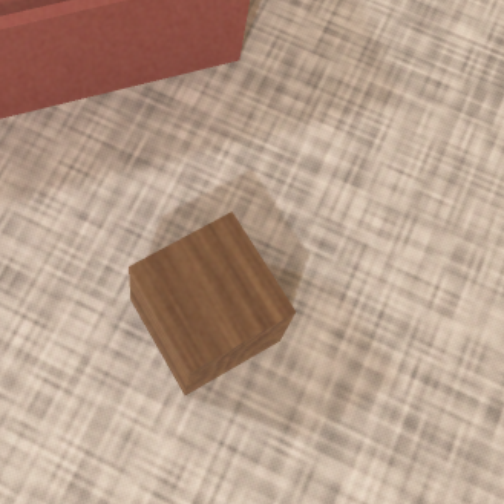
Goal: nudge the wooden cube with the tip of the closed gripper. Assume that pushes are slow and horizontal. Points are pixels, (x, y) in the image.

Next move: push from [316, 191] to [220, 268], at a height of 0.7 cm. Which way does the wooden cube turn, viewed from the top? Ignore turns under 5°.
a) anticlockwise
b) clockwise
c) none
a
